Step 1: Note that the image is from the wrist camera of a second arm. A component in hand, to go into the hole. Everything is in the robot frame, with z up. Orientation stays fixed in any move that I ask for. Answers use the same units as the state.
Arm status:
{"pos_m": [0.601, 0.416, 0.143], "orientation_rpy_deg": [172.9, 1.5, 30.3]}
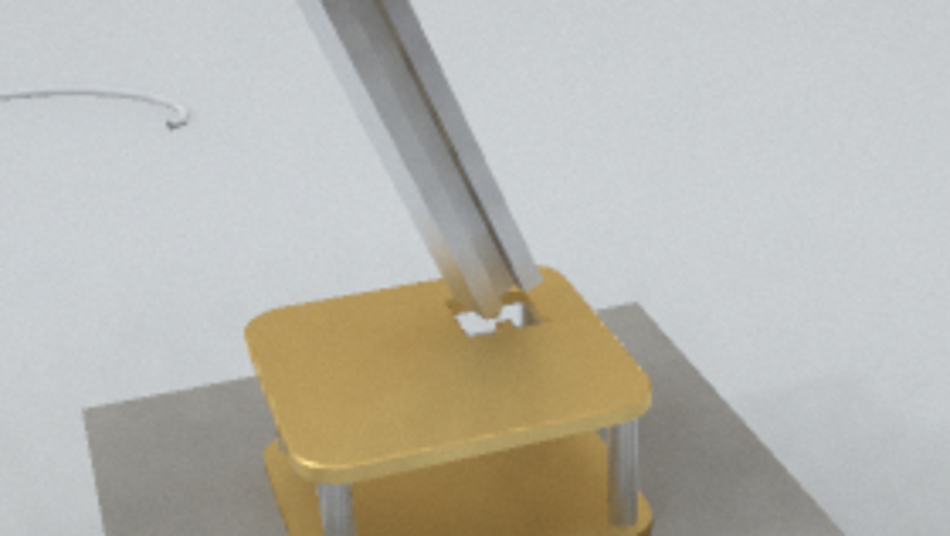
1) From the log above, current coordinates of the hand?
[0.601, 0.416, 0.143]
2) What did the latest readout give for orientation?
[172.9, 1.5, 30.3]
